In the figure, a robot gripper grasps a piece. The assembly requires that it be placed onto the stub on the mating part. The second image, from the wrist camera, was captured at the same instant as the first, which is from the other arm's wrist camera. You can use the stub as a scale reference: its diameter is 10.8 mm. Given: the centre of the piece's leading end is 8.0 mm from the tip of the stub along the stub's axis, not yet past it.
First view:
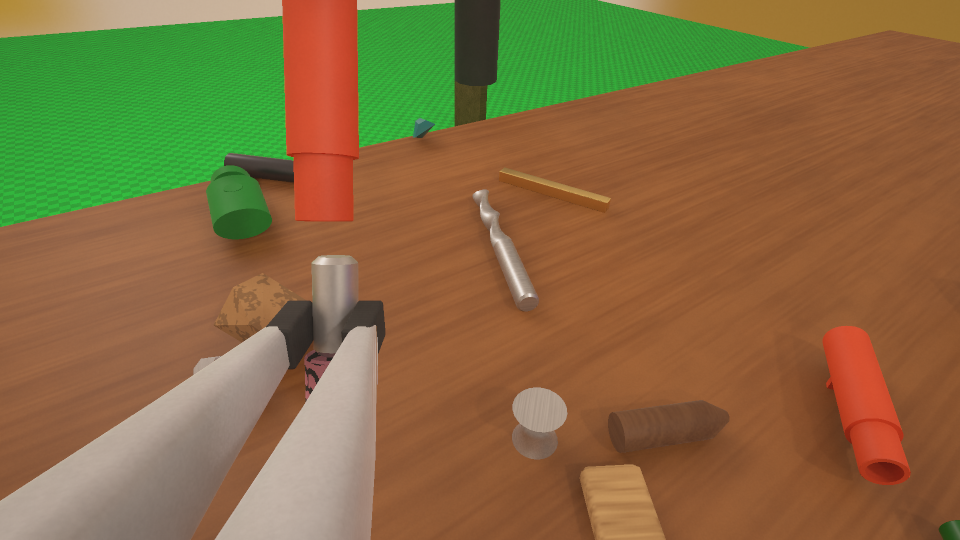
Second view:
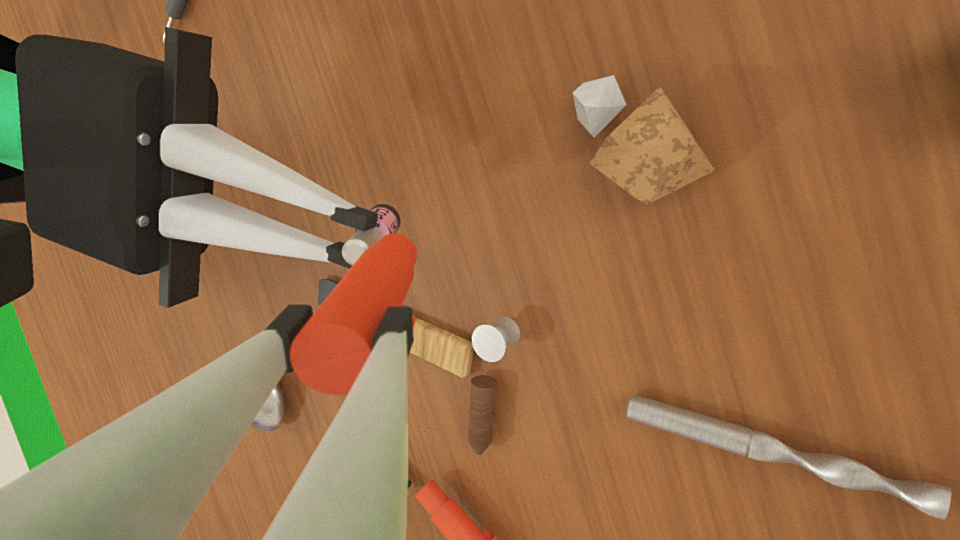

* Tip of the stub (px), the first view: [335, 256]
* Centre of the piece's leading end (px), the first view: [324, 221]
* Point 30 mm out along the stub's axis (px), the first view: [332, 128]
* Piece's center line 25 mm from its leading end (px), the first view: [322, 125]
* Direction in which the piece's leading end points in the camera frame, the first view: [-0.02, 0.99, 0.12]
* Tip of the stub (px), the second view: [355, 254]
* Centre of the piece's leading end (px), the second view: [396, 253]
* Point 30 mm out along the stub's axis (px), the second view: [329, 285]
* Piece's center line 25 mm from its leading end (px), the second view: [380, 279]
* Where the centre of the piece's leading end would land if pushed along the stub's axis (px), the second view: [400, 246]
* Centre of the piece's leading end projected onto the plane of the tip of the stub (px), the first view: [325, 250]

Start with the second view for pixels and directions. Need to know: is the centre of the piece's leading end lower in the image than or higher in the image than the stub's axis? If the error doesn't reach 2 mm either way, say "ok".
Higher

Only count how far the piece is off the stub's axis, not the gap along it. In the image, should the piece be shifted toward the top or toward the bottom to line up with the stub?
Toward the bottom

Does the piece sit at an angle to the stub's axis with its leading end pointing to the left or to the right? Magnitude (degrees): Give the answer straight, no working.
0 degrees

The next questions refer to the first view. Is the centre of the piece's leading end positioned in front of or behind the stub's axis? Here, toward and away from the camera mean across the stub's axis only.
Behind

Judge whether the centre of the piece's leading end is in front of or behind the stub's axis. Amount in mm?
17.3 mm behind
